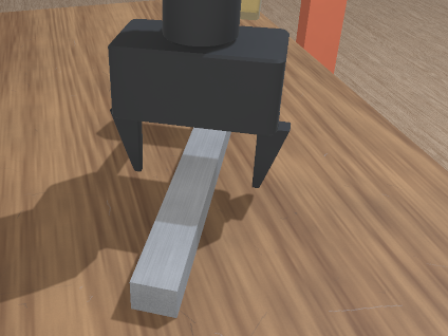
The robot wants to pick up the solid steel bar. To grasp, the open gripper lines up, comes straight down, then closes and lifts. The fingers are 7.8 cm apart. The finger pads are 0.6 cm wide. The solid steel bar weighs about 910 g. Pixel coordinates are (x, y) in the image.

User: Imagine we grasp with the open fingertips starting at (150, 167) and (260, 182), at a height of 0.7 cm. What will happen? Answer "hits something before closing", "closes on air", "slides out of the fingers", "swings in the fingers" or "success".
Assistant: success
